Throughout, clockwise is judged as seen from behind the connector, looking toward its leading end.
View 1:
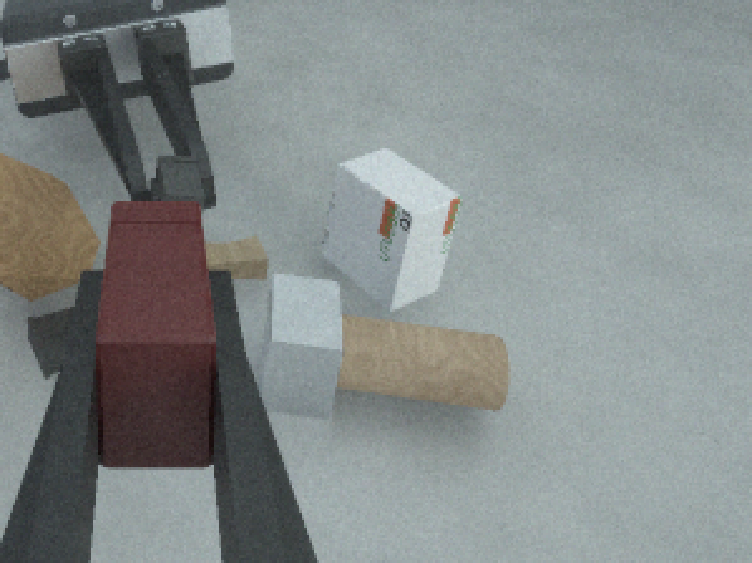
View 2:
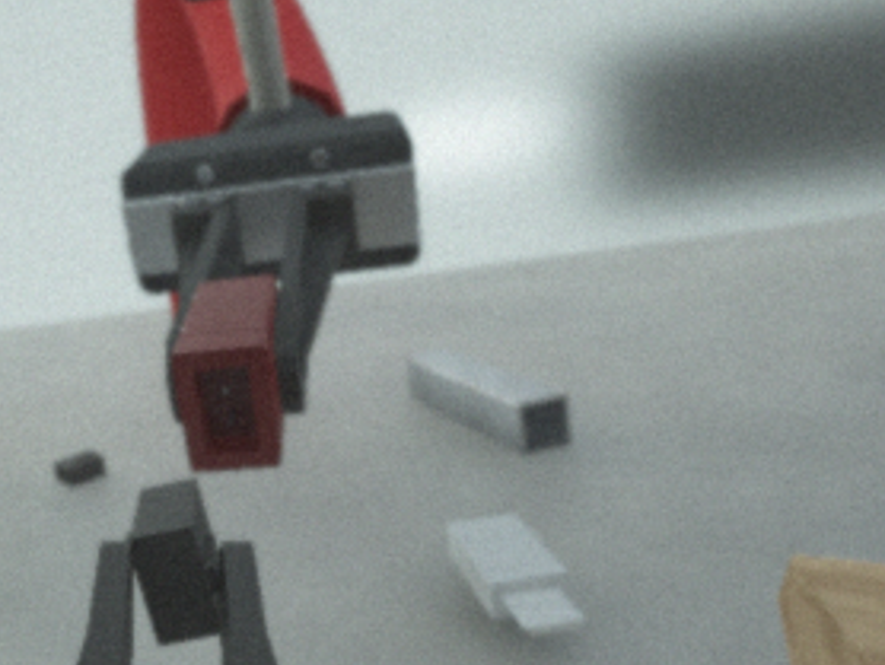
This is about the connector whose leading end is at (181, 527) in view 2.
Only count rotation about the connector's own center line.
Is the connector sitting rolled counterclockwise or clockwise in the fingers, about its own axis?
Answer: Counterclockwise

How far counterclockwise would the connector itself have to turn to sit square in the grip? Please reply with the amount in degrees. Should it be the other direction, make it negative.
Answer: -15
